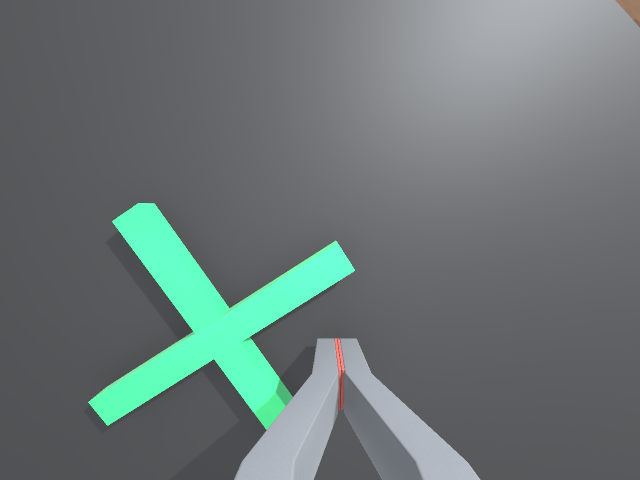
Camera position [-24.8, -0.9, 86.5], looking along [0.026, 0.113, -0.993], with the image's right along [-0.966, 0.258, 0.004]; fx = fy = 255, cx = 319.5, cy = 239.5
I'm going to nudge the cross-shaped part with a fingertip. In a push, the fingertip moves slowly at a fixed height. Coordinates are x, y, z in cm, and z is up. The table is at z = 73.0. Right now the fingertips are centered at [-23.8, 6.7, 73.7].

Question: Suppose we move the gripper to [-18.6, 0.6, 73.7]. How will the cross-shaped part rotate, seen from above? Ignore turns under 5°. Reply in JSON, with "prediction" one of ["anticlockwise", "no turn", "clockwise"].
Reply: {"prediction": "anticlockwise"}

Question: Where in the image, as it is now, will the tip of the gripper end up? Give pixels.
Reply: [207, 271]

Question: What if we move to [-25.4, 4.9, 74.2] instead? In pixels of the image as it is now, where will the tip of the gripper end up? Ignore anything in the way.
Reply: [358, 319]
